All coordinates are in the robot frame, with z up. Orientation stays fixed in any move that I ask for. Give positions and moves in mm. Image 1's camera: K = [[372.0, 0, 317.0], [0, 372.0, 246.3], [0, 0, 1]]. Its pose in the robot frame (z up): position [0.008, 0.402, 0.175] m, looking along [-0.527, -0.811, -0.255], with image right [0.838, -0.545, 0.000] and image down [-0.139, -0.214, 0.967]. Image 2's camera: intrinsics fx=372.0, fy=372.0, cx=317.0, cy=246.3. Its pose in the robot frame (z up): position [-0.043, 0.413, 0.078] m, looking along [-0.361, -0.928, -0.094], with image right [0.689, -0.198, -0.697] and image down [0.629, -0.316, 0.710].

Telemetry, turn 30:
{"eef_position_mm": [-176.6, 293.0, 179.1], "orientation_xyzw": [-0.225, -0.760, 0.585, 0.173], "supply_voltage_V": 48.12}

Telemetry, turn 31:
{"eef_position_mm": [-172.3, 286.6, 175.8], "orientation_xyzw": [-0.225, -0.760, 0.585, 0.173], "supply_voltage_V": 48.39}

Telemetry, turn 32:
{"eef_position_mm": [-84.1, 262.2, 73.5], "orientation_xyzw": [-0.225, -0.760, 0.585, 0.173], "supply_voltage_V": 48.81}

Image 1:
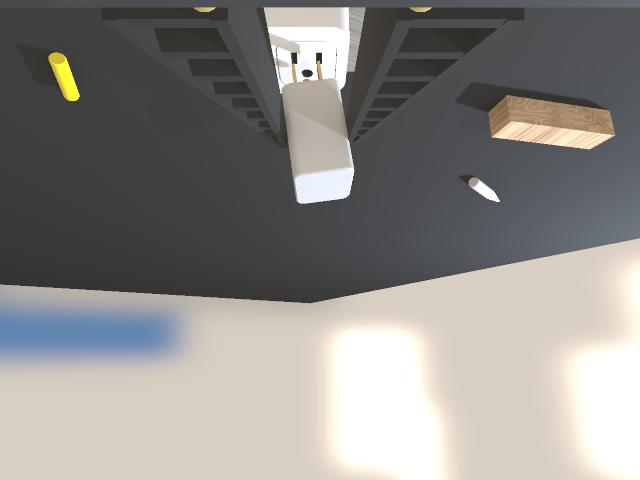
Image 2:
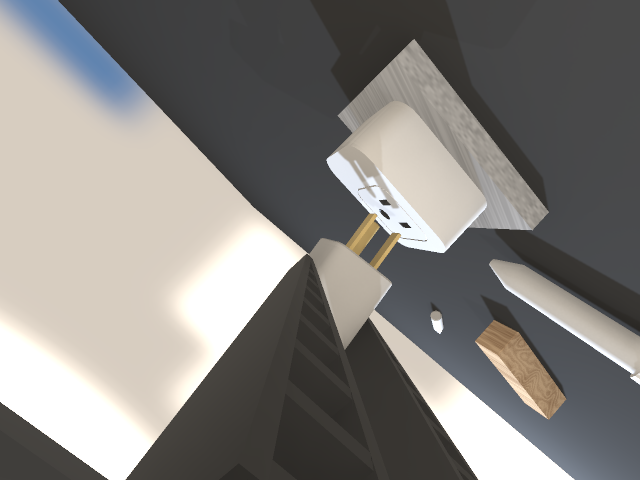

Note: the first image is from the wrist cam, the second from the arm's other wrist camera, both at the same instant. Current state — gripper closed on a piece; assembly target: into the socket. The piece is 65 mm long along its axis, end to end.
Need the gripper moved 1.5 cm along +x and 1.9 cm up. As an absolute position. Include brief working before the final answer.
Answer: Now at [-84.1, 262.2, 73.5]
Move by [15.0, 0.0, 19.0]
x: -84.1 + 15.0 = -69.1
y: 262.2 + 0.0 = 262.2
z: 73.5 + 19.0 = 92.5
So: [-69.1, 262.2, 92.5]

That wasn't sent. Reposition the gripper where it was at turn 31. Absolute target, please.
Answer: [-172.3, 286.6, 175.8]

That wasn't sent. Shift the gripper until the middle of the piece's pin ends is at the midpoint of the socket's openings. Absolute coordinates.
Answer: [-84.5, 261.0, 67.6]
